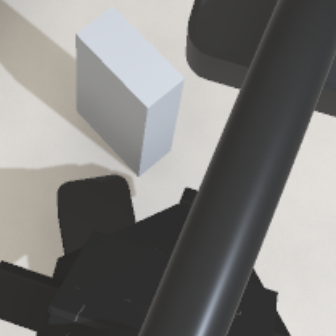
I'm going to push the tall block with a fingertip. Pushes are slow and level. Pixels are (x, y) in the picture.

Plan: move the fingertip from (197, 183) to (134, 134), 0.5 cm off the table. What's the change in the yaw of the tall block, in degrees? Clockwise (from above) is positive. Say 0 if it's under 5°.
0
